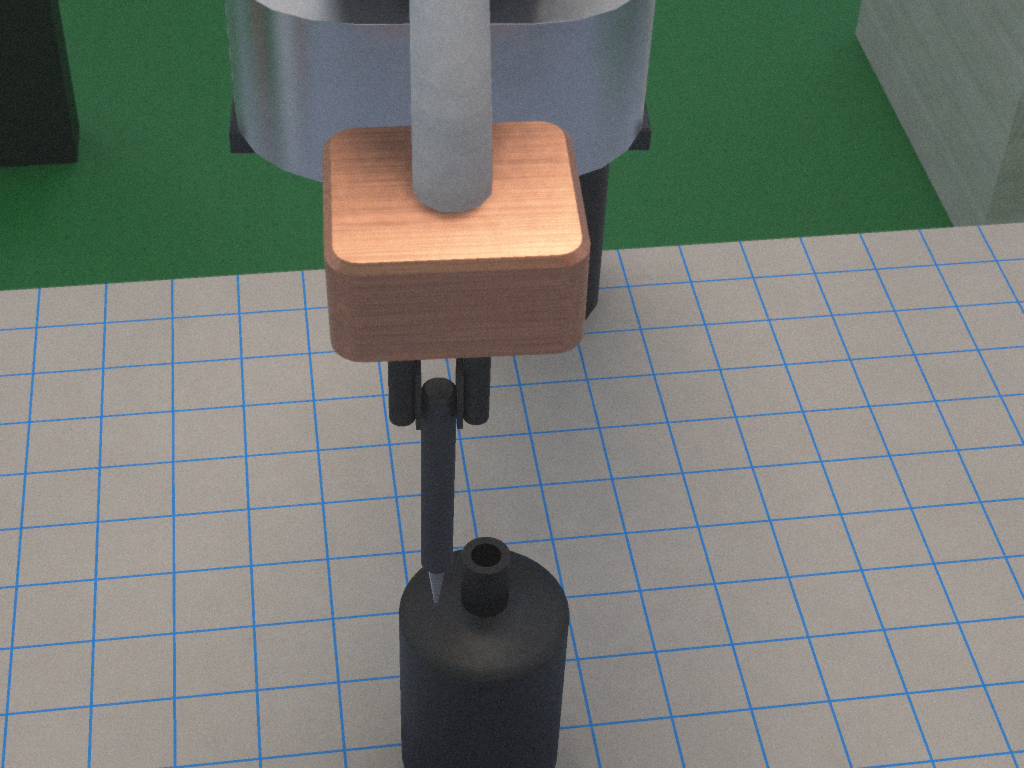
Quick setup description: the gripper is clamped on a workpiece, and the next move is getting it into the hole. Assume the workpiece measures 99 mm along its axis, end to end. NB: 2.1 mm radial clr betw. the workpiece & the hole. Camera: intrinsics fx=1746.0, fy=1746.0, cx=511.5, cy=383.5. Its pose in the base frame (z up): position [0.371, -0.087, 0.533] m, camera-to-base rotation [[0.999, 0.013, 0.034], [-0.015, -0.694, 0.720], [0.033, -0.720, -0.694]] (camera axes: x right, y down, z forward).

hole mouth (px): (486, 555)
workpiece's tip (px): (436, 601)
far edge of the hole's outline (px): (486, 543)
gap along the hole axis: 20.1 mm
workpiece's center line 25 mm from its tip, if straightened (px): (436, 546)
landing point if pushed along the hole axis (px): (435, 643)
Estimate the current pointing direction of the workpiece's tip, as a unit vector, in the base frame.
[-0.01, 0.11, -0.99]
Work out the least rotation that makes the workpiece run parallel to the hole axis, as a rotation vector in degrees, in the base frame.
[-6, 0, 0]
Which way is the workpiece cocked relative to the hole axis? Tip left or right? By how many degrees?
0°
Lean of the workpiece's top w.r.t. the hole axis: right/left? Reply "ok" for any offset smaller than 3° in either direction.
ok
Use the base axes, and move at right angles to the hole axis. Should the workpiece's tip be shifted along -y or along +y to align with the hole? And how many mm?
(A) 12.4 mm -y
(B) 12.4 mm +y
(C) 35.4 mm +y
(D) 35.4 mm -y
C
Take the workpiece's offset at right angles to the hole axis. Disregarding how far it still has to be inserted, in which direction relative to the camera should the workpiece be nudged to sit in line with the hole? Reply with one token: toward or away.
away
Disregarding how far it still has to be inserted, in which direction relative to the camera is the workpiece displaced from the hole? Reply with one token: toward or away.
toward
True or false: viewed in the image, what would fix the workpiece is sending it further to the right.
True
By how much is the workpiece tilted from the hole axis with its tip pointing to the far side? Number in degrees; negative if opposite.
6
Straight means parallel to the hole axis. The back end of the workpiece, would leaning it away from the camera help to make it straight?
Yes
